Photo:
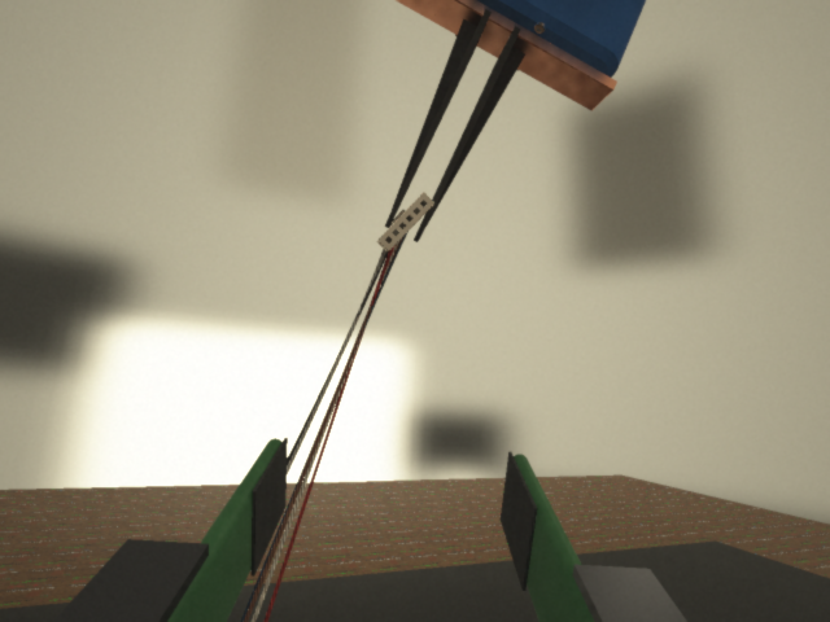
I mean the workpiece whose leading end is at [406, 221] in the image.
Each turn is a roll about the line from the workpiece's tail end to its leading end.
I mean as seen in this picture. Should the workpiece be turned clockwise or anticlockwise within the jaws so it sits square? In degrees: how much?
anticlockwise, 18°
